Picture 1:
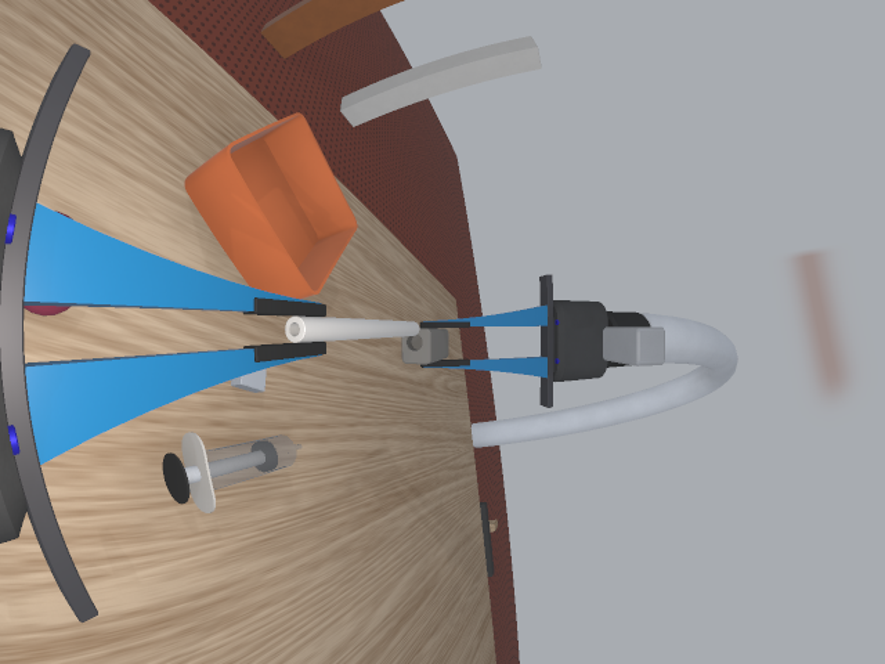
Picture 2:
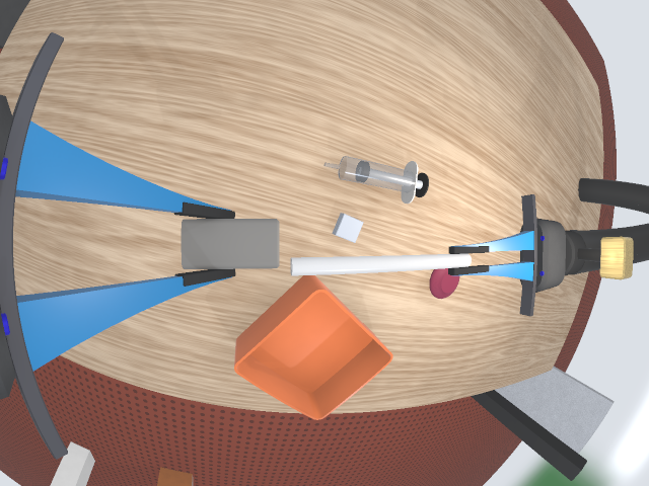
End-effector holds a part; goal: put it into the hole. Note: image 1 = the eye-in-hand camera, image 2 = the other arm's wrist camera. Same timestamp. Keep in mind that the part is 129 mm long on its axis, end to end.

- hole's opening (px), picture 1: (414, 342)
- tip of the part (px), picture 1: (412, 328)
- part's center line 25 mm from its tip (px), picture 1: (399, 328)
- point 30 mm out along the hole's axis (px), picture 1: (398, 344)
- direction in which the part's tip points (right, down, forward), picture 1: [0.25, -0.02, 0.97]
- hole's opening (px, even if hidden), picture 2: (277, 248)
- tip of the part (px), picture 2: (291, 266)
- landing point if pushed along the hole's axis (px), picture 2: (278, 266)
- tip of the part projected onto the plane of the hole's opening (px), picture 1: (416, 328)
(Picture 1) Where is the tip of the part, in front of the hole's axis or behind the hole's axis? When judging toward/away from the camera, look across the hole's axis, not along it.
in front
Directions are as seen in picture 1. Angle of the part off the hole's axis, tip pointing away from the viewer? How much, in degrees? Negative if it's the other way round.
0
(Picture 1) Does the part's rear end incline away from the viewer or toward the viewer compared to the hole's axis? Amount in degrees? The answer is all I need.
0°
